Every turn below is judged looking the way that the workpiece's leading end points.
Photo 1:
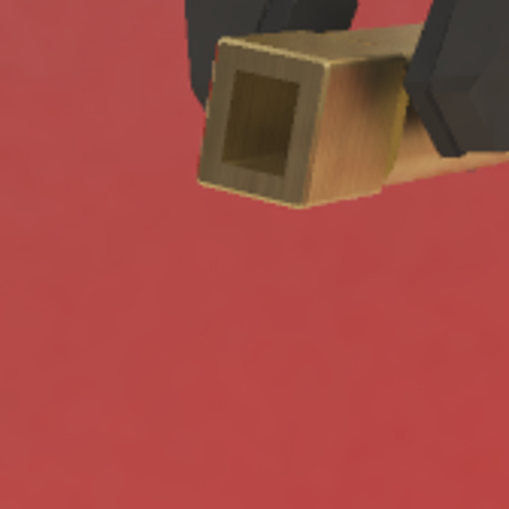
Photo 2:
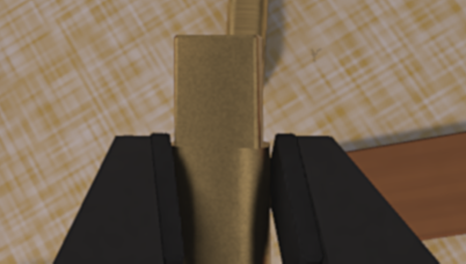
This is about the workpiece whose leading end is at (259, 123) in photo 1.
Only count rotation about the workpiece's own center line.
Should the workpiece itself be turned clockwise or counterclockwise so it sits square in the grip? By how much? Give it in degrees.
clockwise, 13 degrees
